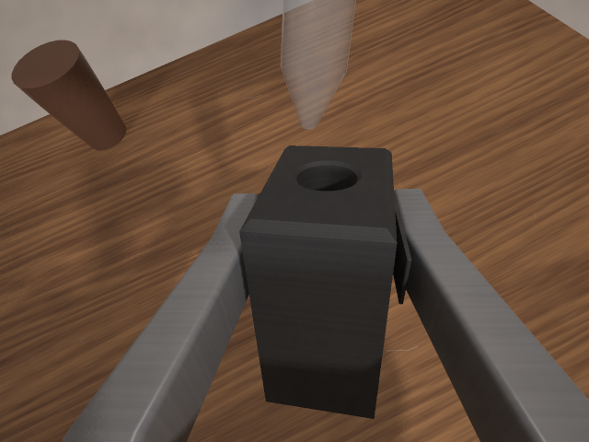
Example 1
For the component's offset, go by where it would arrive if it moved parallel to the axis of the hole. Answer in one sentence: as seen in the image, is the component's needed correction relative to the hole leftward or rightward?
Its needed correction is rightward.
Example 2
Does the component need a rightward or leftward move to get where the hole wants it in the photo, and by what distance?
Rightward, 4.3 mm
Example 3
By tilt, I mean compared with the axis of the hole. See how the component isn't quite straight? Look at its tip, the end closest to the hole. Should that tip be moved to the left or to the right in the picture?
Right
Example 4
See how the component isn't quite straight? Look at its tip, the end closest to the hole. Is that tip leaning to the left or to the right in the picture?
Left
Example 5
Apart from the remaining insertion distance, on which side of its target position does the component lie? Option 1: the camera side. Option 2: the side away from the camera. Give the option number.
2
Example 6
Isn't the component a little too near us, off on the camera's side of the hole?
No
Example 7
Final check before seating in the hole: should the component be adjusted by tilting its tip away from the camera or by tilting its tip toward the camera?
It should be adjusted by tilting its tip 2° away from the camera.
